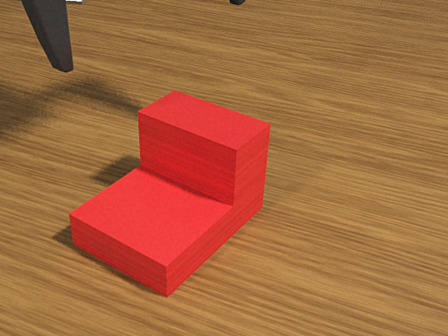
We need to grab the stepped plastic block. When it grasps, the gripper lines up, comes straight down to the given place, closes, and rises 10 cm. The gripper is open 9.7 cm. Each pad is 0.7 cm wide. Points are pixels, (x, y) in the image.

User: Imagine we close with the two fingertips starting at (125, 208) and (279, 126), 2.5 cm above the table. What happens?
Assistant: It's held firmly, and lifts cleanly.
